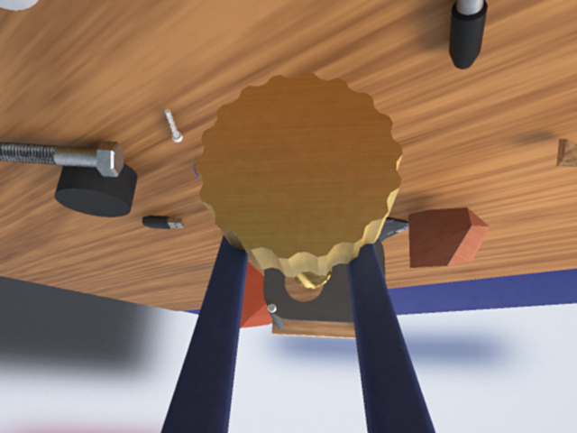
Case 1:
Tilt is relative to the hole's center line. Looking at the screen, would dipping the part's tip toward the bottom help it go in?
Yes
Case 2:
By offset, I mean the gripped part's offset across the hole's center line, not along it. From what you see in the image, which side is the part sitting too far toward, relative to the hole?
The right
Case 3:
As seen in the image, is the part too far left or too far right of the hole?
Too far right
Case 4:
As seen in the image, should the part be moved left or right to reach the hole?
Left
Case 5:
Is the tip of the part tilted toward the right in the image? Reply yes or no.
yes
